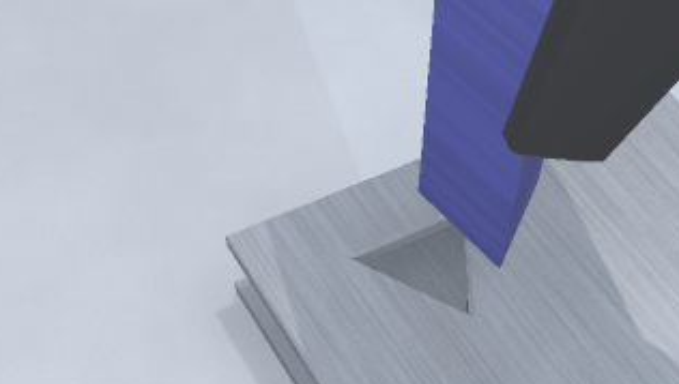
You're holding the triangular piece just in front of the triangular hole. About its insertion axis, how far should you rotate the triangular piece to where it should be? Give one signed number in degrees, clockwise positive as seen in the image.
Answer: -21°
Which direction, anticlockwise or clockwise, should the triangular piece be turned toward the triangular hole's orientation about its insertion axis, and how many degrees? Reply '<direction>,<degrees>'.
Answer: anticlockwise,21
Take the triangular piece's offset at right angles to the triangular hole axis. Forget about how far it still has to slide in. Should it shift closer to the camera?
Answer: Yes
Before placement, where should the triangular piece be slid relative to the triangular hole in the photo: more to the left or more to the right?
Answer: It should be slid more to the left.
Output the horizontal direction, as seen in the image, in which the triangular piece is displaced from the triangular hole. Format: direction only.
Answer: right
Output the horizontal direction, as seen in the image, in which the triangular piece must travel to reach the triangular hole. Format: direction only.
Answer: left
